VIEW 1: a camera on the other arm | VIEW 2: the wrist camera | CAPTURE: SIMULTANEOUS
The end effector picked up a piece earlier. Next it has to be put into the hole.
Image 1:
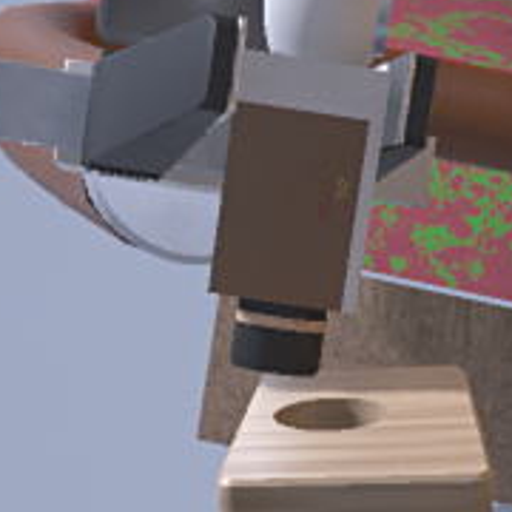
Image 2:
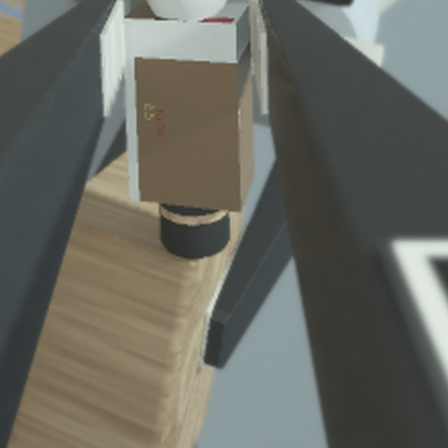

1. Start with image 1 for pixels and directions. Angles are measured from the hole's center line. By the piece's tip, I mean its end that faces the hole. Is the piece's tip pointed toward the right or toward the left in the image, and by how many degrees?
Toward the left, 11°
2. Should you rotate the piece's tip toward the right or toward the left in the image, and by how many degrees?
Toward the right, 11°
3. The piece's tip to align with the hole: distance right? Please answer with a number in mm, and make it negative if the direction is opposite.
7.9
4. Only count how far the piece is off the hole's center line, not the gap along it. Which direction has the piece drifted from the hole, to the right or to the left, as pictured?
It has drifted to the left.
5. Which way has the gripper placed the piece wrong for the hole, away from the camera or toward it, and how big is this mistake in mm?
Away from the camera, 19.9 mm.
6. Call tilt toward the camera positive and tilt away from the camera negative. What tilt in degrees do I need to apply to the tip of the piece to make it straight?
-7°
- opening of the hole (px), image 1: (330, 413)
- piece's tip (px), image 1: (273, 368)
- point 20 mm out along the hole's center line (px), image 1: (324, 268)
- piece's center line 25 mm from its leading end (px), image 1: (297, 206)
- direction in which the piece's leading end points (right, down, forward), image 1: [-0.15, 0.99, 0.09]
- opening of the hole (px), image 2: (175, 199)
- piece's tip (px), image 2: (195, 239)
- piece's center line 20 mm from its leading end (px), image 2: (191, 141)
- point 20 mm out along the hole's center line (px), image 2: (192, 111)
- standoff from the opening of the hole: 1.7 mm
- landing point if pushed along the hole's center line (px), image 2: (193, 248)
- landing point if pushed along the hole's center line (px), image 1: (274, 379)
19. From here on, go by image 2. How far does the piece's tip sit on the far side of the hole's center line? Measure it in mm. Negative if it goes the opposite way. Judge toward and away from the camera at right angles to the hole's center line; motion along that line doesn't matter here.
-20.7
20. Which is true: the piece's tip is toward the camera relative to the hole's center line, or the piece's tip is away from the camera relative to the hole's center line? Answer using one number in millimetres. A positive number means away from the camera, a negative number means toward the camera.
-20.7
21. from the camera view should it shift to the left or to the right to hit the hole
to the left
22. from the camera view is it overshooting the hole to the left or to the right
to the right
